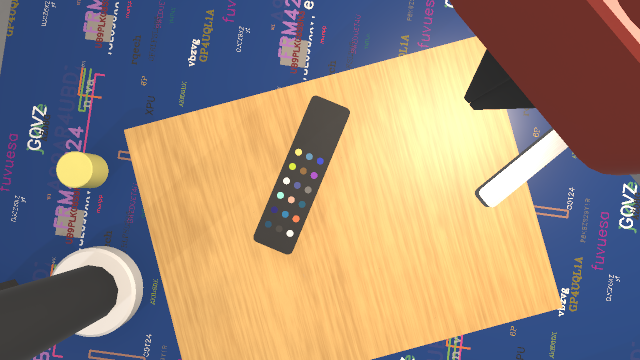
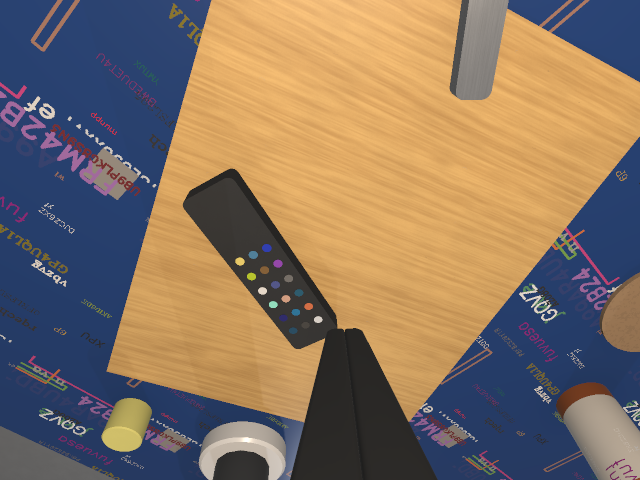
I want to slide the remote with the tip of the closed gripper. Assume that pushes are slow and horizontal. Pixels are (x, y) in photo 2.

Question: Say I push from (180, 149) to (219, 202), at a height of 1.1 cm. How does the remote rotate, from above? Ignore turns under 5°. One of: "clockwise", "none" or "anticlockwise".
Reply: none
